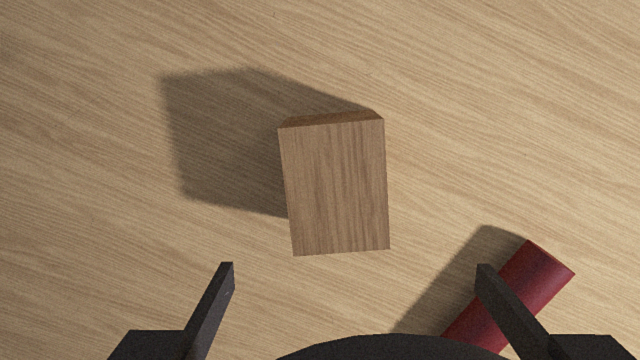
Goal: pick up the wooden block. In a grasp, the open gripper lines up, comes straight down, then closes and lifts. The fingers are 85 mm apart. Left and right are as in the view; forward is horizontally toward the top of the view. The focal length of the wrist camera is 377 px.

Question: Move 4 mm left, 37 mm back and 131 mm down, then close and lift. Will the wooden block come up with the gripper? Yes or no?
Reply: Yes

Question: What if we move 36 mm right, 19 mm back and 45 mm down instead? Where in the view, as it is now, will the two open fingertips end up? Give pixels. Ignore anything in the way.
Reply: [333, 261] and [510, 262]

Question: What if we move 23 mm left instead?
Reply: [171, 273] and [409, 275]

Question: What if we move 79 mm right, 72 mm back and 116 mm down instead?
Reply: [392, 281] and [514, 282]

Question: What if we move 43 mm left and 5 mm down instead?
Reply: [121, 265] and [350, 267]
